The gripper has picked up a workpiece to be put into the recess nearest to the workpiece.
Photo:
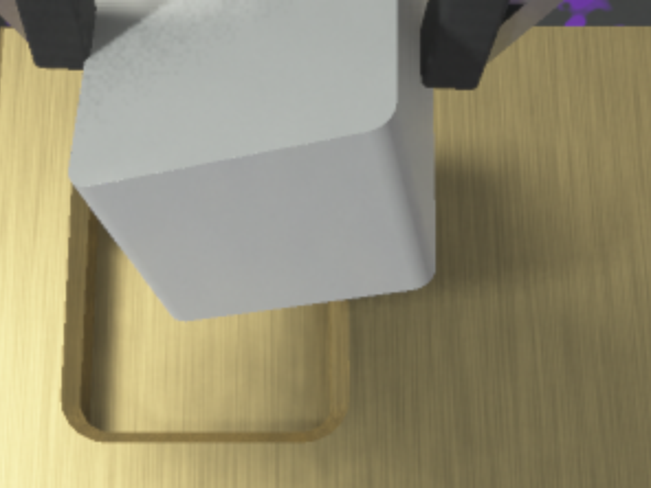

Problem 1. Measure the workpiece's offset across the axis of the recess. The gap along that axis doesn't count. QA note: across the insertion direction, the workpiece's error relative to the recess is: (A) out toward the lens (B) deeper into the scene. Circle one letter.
B

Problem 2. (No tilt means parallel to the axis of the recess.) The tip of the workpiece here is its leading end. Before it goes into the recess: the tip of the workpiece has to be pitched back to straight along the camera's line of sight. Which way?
Away from the lens

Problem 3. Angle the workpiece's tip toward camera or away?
away

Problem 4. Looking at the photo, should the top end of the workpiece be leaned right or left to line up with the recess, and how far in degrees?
Right, 17°

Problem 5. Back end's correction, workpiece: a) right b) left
a

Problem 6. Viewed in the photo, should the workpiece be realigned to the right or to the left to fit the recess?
Left

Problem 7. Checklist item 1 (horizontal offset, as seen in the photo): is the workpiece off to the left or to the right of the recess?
Right
